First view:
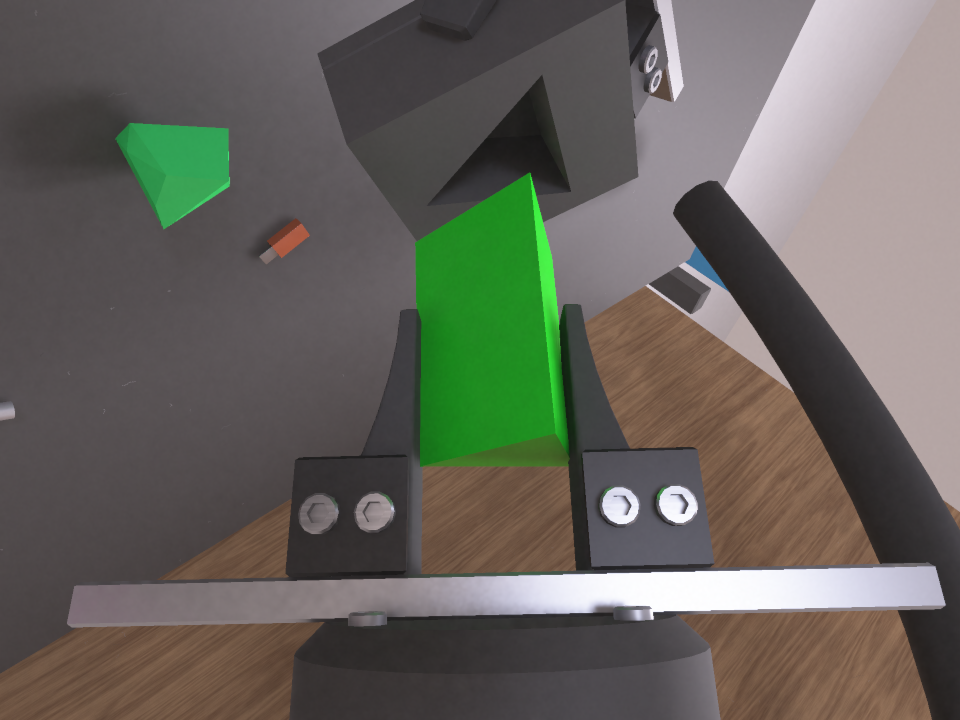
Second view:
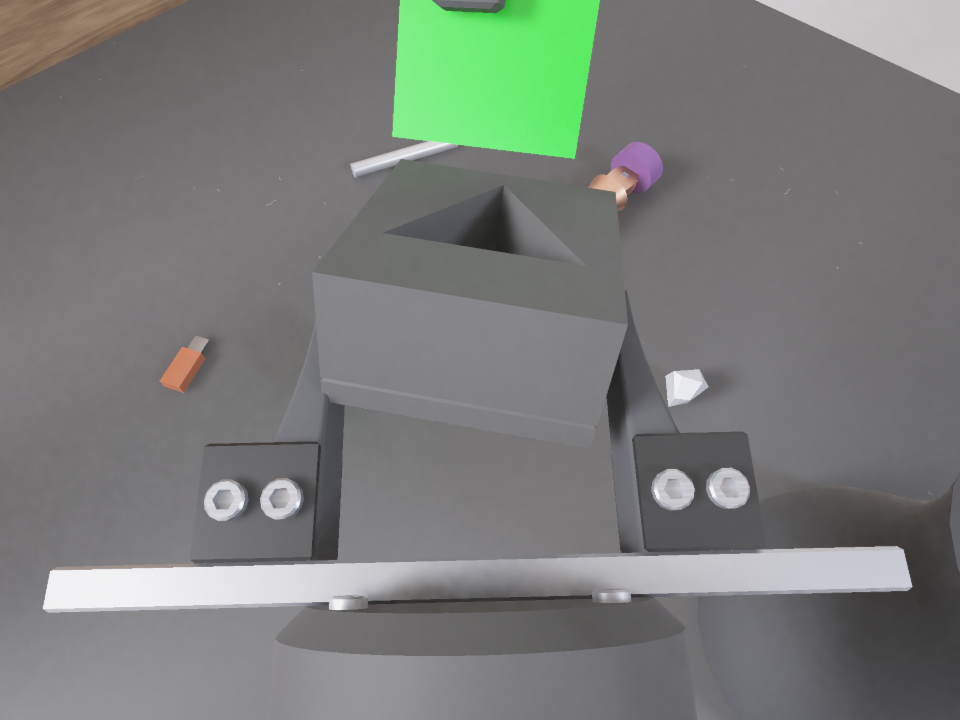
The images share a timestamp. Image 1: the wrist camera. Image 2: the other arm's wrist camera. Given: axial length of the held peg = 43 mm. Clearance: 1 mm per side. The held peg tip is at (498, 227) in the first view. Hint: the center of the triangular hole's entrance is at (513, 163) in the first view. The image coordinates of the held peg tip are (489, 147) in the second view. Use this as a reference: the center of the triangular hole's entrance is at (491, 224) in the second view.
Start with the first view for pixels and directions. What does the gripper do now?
Tilt the held peg's back end 17° right, pivoting on its tip. Roll it 3° counterclockwise, as seen from its back end. Move the held peg 7 mm right and 2 mm to the near side. Then slide it straight in.
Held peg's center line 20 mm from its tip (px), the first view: (505, 326)
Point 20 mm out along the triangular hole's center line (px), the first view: (553, 244)
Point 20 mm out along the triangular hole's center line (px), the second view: (506, 96)
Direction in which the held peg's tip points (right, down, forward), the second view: [-0.11, 0.93, 0.35]
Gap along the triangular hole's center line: 10 mm
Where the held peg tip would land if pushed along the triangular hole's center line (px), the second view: (483, 205)
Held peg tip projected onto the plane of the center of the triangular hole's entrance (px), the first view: (481, 188)
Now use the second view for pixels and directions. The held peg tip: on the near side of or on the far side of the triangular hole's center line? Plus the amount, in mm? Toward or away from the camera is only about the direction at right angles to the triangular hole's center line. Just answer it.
8 mm to the far side
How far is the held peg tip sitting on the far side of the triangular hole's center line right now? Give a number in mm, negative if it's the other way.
8
